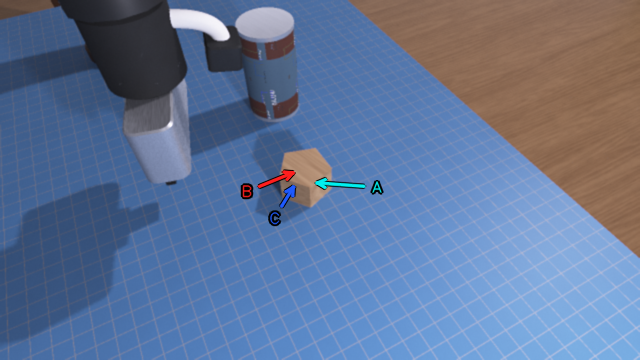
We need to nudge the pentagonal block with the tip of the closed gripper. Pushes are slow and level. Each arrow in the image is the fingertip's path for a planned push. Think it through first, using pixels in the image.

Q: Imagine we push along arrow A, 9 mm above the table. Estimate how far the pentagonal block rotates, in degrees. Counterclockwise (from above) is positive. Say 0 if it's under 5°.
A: Center of mass: (304, 177)
Path: (363, 186) to (317, 182)
The line of the push goes through the center of mass.
That leaves almost no lever to turn it.
Answer: 0
